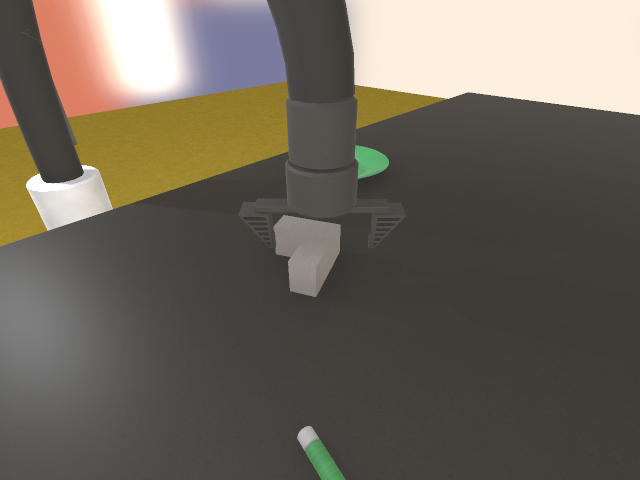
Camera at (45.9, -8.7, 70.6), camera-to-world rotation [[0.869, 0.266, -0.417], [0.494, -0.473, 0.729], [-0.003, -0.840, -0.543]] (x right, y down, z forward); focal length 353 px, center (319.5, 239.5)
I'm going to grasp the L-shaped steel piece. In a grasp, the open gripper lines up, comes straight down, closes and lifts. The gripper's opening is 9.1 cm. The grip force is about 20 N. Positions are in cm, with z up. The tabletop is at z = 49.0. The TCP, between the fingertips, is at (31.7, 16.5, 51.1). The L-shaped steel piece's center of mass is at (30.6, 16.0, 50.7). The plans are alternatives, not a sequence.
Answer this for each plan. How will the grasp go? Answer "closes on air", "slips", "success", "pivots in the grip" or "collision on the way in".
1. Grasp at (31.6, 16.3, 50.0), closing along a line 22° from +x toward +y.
success
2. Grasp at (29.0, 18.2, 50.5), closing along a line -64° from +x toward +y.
collision on the way in
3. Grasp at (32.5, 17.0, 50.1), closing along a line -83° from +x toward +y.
collision on the way in
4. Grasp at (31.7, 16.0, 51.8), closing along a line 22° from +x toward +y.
success
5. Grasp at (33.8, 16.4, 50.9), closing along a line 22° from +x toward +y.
success
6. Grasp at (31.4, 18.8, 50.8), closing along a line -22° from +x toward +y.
slips
